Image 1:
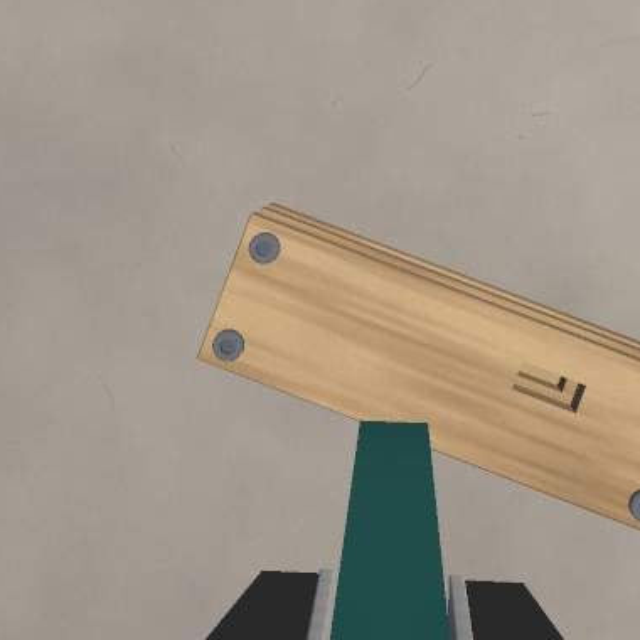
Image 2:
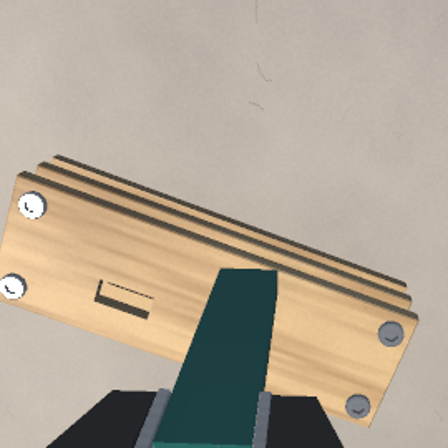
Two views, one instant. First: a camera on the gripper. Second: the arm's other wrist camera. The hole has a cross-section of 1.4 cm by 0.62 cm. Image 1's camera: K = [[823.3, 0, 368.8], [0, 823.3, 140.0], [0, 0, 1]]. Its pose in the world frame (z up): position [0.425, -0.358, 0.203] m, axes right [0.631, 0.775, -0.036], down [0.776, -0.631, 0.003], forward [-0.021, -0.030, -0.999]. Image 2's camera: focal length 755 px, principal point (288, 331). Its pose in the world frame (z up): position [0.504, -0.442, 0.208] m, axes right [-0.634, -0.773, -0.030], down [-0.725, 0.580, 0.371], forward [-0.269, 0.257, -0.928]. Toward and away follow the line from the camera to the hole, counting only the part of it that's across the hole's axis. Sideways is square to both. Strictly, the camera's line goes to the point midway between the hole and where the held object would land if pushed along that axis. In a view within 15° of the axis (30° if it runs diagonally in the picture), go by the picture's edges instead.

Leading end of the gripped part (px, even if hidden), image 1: (393, 434)
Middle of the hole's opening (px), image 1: (549, 387)
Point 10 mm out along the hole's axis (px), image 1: (558, 402)
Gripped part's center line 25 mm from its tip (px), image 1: (392, 487)
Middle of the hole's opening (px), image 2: (123, 299)
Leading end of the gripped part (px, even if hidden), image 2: (249, 279)
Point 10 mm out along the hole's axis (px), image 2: (114, 313)
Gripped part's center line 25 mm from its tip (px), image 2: (239, 317)
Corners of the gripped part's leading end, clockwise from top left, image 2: (223, 270), (275, 271), (274, 289), (223, 287)
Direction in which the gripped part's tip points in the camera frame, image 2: [0.03, -0.37, 0.93]
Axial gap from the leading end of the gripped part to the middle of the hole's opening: 7.1 mm
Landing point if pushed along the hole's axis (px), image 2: (251, 270)
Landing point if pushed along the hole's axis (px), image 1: (393, 422)

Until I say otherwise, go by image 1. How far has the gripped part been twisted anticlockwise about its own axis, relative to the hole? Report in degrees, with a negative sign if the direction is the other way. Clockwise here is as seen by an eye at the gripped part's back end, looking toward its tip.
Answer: 19

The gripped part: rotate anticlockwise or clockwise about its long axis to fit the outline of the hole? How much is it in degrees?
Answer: Clockwise, 19°

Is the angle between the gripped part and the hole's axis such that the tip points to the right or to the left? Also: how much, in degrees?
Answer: 0°
